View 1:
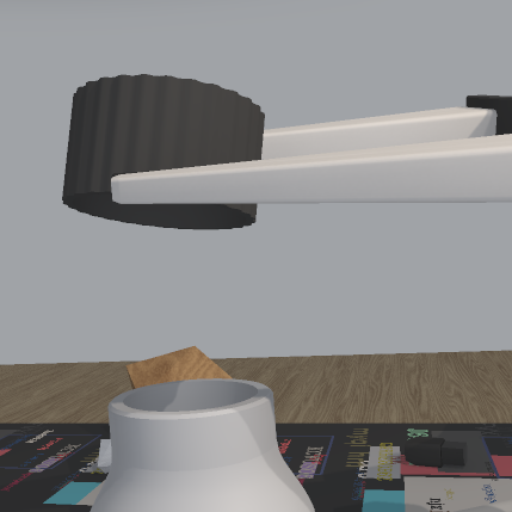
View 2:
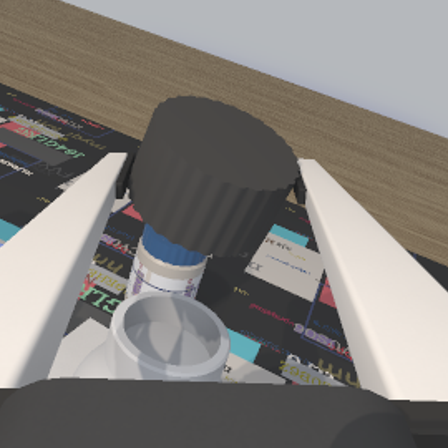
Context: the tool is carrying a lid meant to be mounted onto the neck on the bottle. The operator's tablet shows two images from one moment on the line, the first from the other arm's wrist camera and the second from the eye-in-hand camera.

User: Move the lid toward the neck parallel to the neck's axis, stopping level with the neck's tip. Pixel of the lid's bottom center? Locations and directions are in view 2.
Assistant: [163, 317]

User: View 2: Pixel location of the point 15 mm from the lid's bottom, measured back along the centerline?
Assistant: [214, 169]

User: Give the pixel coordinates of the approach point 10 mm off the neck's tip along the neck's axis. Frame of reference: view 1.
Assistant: [187, 358]

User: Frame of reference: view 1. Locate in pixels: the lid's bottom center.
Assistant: [159, 213]

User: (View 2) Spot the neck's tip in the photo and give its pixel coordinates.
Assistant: [172, 328]

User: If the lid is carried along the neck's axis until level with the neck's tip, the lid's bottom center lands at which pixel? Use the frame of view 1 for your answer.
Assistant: [174, 399]

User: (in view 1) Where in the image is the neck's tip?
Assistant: [190, 394]

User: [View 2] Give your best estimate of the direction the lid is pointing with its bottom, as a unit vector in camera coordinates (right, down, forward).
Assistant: [-0.37, 0.79, 0.48]

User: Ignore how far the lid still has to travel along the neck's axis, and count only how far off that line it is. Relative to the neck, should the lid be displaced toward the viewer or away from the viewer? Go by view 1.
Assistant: Away from the viewer

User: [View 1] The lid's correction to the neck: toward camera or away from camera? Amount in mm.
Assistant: Away from camera, 4.2 mm.

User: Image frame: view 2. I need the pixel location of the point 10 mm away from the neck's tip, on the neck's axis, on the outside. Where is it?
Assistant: [179, 306]

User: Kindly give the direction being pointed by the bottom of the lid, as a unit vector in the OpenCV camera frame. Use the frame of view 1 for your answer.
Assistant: [-0.09, 0.99, -0.07]

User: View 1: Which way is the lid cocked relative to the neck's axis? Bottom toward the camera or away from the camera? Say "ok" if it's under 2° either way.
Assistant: toward

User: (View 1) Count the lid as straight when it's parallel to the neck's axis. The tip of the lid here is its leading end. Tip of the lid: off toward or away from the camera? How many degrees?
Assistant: Toward, 7°

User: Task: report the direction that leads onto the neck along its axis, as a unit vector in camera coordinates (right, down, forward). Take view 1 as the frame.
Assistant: [0.08, 1.00, 0.06]

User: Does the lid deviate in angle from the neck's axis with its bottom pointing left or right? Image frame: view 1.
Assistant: left

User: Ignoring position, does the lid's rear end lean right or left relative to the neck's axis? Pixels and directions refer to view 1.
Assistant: right

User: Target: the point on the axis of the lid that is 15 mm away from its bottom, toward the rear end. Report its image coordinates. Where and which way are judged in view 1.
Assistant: [165, 157]

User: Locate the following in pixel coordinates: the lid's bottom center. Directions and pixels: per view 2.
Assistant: [197, 202]
